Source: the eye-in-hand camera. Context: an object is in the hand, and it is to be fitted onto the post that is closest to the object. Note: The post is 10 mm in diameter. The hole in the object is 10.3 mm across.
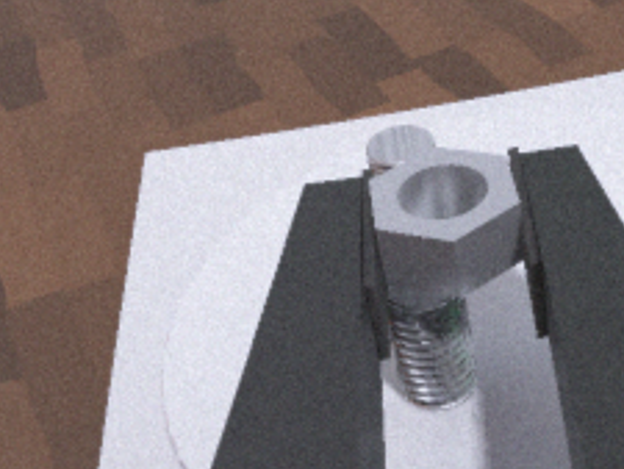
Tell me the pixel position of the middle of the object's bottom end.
[451, 248]
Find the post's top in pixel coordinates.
[421, 281]
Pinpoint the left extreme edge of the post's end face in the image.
[381, 288]
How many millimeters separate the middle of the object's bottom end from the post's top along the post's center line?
5 mm
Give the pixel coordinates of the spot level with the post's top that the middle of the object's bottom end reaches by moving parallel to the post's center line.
[456, 281]
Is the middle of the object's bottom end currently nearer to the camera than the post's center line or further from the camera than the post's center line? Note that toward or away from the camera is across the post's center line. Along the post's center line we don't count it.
nearer
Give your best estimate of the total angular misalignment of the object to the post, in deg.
0.2 deg
